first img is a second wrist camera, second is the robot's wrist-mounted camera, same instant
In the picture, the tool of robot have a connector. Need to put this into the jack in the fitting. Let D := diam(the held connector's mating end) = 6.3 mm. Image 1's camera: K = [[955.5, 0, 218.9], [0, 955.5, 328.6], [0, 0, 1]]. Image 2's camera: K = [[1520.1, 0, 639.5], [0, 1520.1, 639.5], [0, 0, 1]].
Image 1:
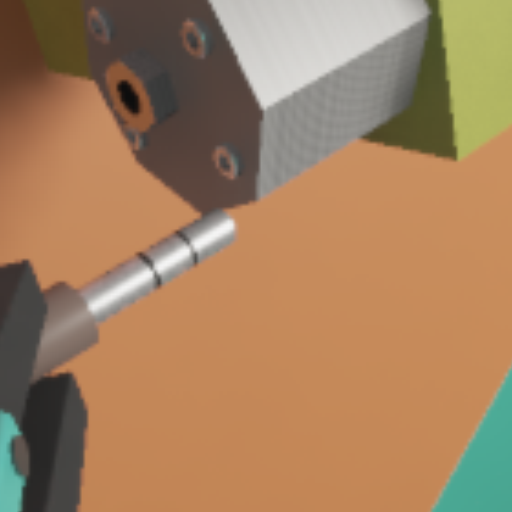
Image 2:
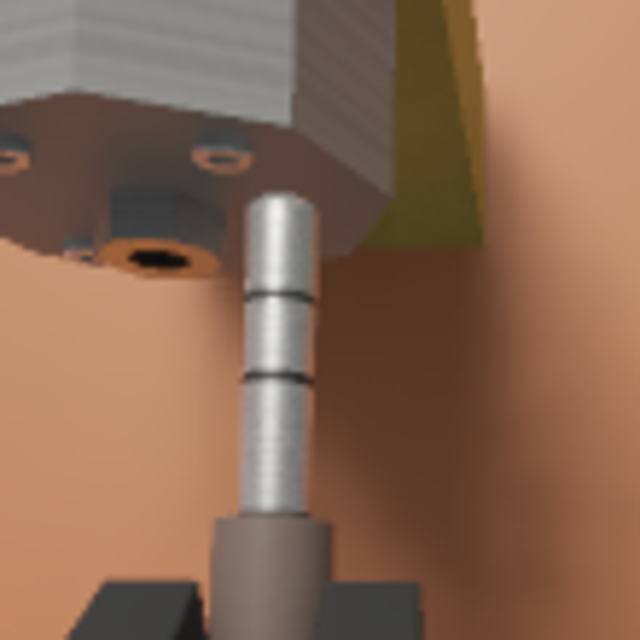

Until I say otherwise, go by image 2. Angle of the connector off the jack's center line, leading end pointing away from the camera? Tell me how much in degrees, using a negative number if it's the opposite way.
0
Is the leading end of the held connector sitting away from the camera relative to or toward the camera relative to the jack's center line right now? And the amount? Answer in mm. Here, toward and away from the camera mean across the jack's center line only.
Toward, 26.8 mm
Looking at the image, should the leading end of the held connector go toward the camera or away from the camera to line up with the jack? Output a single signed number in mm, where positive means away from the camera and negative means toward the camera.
26.8
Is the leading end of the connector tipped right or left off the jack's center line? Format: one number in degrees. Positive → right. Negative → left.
1
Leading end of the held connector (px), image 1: (227, 223)
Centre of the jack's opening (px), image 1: (129, 97)
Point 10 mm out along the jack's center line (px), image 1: (82, 121)
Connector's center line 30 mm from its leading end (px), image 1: (77, 313)
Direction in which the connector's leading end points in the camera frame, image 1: [0.75, -0.49, 0.44]
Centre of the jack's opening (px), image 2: (159, 259)
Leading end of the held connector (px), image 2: (283, 202)
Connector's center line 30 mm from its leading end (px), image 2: (274, 524)
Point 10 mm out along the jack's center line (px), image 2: (158, 351)
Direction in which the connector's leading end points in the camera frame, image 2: [0.01, -1.00, 0.09]
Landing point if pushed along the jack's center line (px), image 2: (284, 174)
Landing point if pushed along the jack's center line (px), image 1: (239, 216)
